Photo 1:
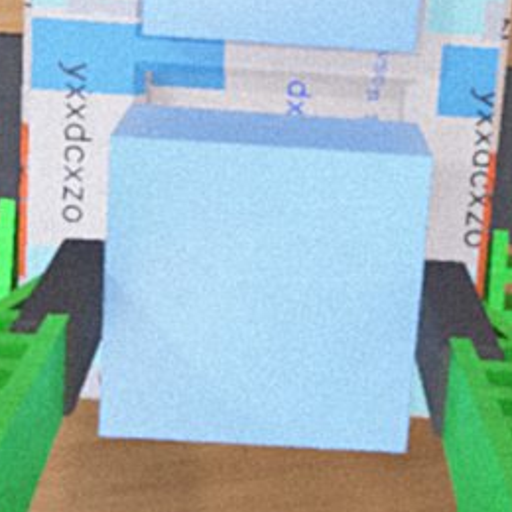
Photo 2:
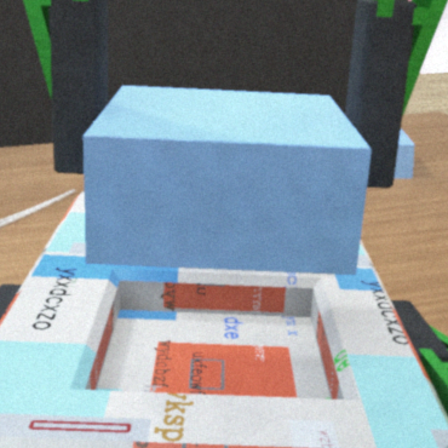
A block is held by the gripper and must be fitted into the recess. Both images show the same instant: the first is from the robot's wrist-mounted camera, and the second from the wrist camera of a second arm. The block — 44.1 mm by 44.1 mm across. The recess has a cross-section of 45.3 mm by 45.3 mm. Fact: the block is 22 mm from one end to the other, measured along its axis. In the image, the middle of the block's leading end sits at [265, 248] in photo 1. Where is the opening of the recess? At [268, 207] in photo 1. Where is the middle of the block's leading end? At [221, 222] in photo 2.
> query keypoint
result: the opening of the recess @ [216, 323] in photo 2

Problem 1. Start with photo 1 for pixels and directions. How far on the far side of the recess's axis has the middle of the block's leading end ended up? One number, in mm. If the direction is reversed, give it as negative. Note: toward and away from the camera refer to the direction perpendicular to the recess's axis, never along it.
0.0
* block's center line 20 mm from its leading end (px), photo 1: [262, 295]
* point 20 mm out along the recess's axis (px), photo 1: [265, 244]
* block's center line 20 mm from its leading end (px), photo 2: [226, 120]
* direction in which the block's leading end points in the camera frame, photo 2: [-0.05, 0.94, 0.33]
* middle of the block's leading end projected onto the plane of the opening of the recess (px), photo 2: [216, 323]
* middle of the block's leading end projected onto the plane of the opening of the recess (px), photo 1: [268, 207]
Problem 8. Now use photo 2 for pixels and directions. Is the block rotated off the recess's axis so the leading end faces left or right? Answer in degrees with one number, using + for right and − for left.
0
